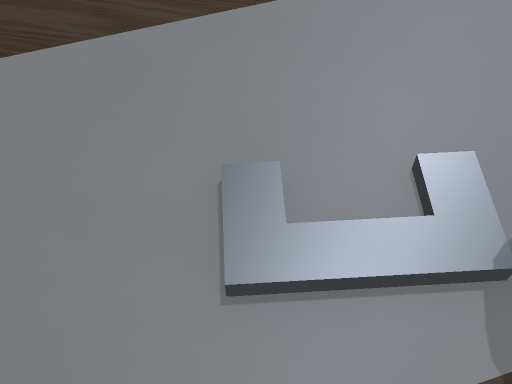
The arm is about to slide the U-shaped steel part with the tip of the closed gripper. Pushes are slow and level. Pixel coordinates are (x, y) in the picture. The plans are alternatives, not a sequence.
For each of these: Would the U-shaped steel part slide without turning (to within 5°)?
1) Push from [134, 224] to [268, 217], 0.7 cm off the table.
Yes.
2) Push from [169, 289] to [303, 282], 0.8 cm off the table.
No.
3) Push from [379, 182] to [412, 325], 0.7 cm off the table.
No.
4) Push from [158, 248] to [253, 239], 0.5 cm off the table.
Yes.
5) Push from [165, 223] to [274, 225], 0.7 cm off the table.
Yes.
